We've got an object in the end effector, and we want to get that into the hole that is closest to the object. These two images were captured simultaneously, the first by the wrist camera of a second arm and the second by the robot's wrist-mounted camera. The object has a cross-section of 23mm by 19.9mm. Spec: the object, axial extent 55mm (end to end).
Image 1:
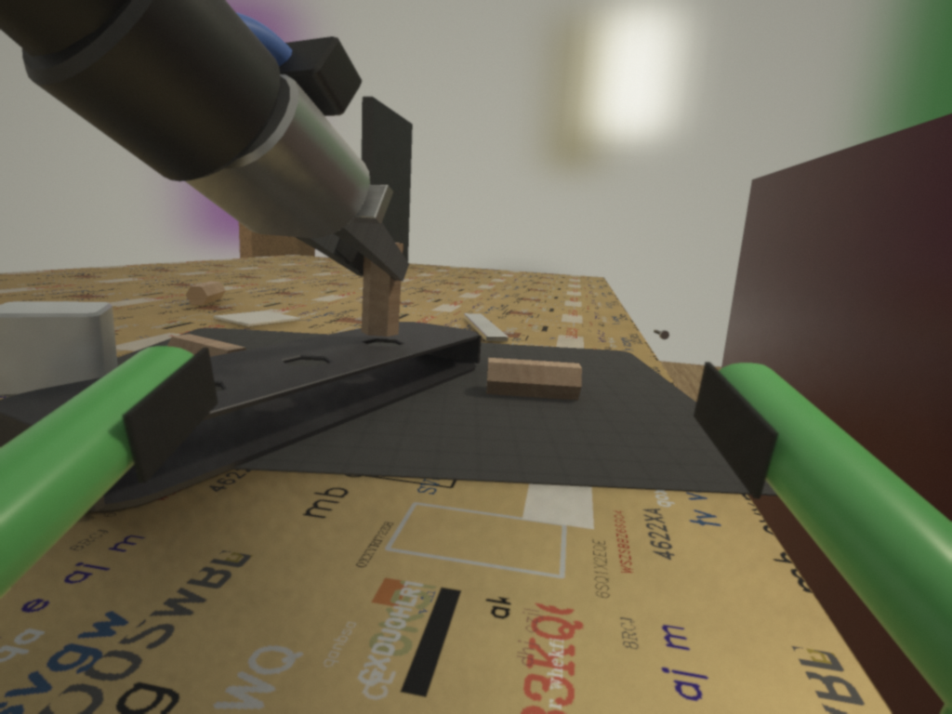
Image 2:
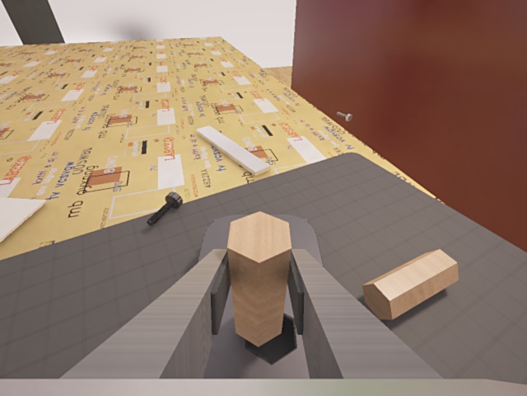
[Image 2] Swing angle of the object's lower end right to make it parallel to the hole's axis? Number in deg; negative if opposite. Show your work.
Lower end at (258, 320)
50 mm back along its center line: (259, 245)
If it were straight, that would be at (256, 247)
The difference has a component of 2.4 px right
At about 2.95 px/mm, that's 2.4 / 2.95 = 0.8 mm
Its upper end leans asin(0.8 / 50) = 1° that way, so its lower end points left
Answer: +1

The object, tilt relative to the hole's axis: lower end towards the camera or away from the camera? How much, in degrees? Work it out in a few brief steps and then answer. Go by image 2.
Lower end at (258, 320)
50 mm back along its center line: (259, 245)
If it were straight, that would be at (256, 247)
The difference has a component of 1.8 px away from the camera
At about 2.27 px/mm, that's 1.8 / 2.27 = 0.8 mm
Its upper end leans asin(0.8 / 50) = 1° that way, so its lower end points towards the camera
Answer: towards, 1°

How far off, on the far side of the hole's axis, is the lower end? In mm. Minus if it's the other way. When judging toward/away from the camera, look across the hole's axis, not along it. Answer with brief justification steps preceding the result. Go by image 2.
Image 2: lower end at (258, 320), hole at (270, 332)
Image 1: lower end at (379, 333), hole at (383, 342)
Let g be the gap along the axis, d the offset away from image 2's camera, and s the offset to the right in image 2
s ≈ -5.6 mm
In image 2 it looks 4.8 mm out along the axis: 0.41 g + 0.91 d + 0.05 s = 4.8
In image 1 it looks 5.9 mm out along the axis: 0.98 g + 0.16 d - 0.12 s = 5.9
Solving: g = 4.8 mm, d = 3.4 mm
Answer: +3.4
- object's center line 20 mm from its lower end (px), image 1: (381, 301)
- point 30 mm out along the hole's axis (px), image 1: (384, 293)
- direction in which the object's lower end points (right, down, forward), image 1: [-0.08, 0.97, 0.22]
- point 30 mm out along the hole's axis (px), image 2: (272, 297)
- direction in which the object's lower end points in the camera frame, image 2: [-0.02, 0.79, 0.61]
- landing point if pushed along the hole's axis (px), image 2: (258, 325)
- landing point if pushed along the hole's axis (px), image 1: (379, 340)

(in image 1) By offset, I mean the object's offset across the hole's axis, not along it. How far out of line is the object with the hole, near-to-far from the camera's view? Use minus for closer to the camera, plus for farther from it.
+6.2 mm

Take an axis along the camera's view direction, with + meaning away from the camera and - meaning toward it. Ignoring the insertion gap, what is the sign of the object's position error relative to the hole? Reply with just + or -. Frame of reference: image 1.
+
